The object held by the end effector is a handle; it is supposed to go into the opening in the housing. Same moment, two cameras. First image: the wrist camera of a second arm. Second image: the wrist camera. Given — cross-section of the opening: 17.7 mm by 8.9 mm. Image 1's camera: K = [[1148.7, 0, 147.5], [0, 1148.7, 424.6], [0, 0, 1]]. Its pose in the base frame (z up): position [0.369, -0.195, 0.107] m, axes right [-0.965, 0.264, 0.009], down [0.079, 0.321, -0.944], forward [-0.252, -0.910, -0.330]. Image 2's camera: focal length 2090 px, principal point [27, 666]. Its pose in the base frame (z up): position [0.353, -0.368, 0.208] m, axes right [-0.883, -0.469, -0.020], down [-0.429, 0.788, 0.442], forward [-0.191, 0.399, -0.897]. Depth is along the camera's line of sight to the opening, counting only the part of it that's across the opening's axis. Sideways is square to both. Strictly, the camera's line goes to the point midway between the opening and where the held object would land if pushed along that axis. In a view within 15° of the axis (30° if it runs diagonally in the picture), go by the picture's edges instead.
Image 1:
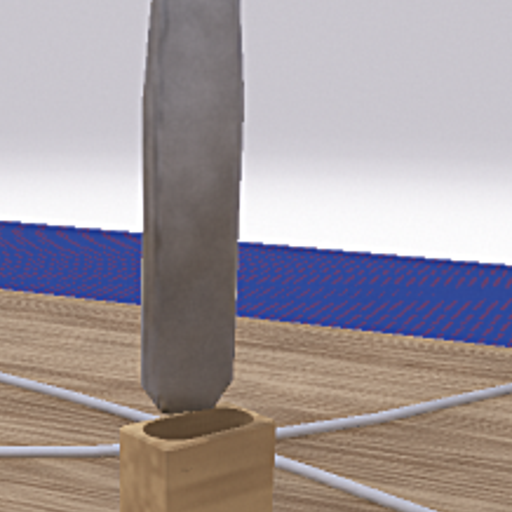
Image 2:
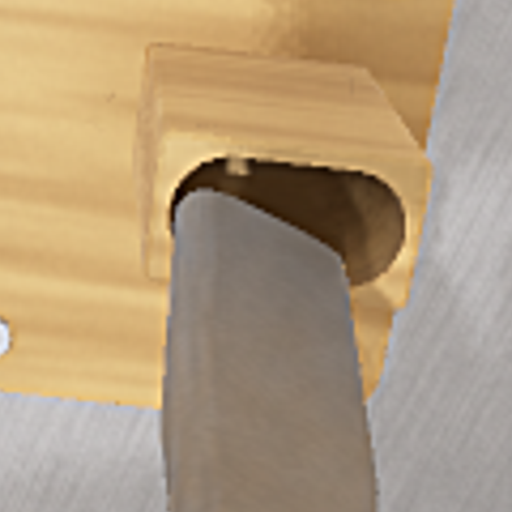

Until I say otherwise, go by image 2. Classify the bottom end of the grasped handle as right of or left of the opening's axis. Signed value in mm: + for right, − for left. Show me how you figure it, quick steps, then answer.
Leading end at [259, 229], opening at [287, 223]
Gap along the axis ≈ 2.7 mm
Pushed straight in, it lands at [256, 220]
Its miss has a component of 28.3 px left
Scale that way ≈ 13.67 px/mm
Offset = 28.3 / 13.67 = 2.1 mm
Final answer: -2.1

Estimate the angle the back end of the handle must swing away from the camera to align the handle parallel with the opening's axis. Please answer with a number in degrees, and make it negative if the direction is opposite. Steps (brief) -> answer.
Leading end at [259, 229]
30 mm back along its center line: [266, 384]
If it were straight, that would be at [298, 356]
The difference has a component of 16.5 px away from the camera
At about 15.7 px/mm, that's 16.5 / 15.7 = 1.1 mm
Its back end leans asin(1.1 / 30) = 2° that way, so its leading end points towards the camera
Final answer: -2

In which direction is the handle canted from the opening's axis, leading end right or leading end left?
right

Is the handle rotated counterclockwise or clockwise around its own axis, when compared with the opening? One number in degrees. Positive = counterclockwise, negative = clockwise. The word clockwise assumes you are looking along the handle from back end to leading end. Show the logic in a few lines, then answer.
Across its leading end, its midline runs from [211, 205] to [306, 253]
Matched to the opening, that would run from [205, 222] to [313, 236]
So it's rolled about 19° clockwise
Final answer: -19

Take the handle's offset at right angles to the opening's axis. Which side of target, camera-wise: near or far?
Near.

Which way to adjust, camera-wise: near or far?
Far.
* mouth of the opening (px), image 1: [199, 423]
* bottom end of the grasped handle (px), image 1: [186, 408]
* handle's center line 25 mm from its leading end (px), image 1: [190, 232]
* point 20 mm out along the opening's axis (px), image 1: [202, 284]
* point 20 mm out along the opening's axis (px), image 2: [315, 299]
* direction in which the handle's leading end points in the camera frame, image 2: [0.08, -0.49, 0.87]
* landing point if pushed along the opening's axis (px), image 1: [186, 426]

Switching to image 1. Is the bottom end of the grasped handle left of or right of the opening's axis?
left

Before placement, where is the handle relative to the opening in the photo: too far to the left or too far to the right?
It's too far to the left.

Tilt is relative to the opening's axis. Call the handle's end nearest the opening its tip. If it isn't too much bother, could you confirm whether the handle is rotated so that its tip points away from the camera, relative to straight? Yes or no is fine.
Yes

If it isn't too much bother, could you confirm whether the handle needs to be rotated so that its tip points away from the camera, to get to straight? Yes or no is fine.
No
